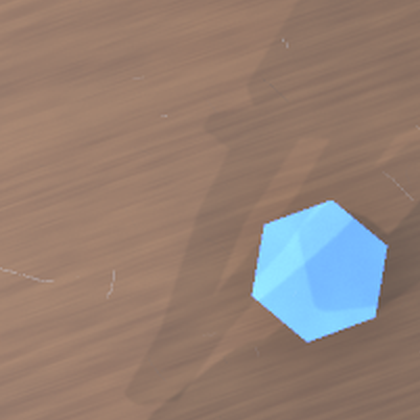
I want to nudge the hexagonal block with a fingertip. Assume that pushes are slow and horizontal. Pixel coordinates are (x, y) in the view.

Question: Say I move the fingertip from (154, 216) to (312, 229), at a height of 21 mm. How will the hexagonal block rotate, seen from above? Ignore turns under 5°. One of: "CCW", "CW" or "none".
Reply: CW
